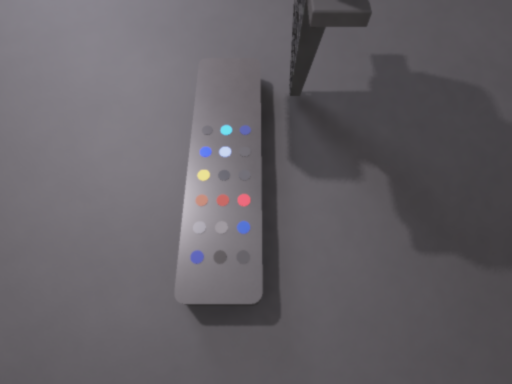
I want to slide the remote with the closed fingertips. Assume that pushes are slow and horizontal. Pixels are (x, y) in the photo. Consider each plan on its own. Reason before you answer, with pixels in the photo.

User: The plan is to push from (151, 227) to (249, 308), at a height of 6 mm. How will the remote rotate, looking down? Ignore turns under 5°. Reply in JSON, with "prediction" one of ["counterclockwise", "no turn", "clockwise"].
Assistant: Center of mass: (226, 164)
Looking along the push, its line passes 58 mm right of the center of mass.
Pushing on the right turns it counterclockwise.
Answer: {"prediction": "counterclockwise"}

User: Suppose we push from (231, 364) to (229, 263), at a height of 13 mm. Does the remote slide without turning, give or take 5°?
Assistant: Center of mass: (226, 164)
Looking along the push, its line passes 2 mm right of the center of mass.
That leaves almost no lever to turn it.
Answer: Yes

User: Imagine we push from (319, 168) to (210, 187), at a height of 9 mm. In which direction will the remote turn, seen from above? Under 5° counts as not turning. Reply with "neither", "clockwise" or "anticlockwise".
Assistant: Center of mass: (226, 164)
Looking along the push, its line passes 14 mm left of the center of mass.
Pushing on the left turns it clockwise.
Answer: clockwise

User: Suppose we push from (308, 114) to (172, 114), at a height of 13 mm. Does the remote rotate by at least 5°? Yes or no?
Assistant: Center of mass: (226, 164)
Looking along the push, its line passes 36 mm right of the center of mass.
Pushing on the right turns it counterclockwise.
Answer: Yes

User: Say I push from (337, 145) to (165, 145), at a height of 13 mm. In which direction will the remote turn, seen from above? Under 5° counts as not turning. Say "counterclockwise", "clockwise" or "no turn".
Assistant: Center of mass: (226, 164)
Looking along the push, its line passes 12 mm right of the center of mass.
Pushing on the right turns it counterclockwise.
Answer: counterclockwise

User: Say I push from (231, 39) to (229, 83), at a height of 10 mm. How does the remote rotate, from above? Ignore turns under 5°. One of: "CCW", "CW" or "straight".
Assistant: Center of mass: (226, 164)
The line of the push goes through the center of mass.
That leaves almost no lever to turn it.
Answer: straight

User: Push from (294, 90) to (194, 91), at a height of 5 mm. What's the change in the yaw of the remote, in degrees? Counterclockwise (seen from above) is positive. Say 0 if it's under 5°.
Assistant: Center of mass: (226, 164)
Looking along the push, its line passes 64 mm right of the center of mass.
Pushing on the right turns it counterclockwise.
Answer: 28

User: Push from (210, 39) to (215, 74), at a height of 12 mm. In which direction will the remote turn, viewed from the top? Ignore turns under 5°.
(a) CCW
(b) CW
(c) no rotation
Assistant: Center of mass: (226, 164)
Looking along the push, its line passes 1 mm left of the center of mass.
That leaves almost no lever to turn it.
Answer: c
